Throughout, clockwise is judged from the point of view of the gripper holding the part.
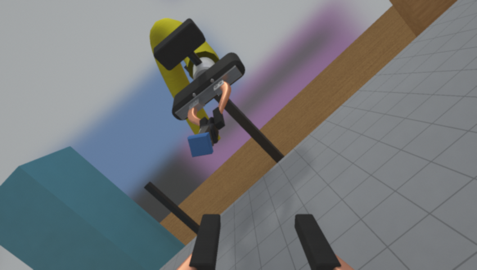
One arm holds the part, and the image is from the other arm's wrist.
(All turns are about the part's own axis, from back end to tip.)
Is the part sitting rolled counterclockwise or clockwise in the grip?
Counterclockwise

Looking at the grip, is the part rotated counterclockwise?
Yes
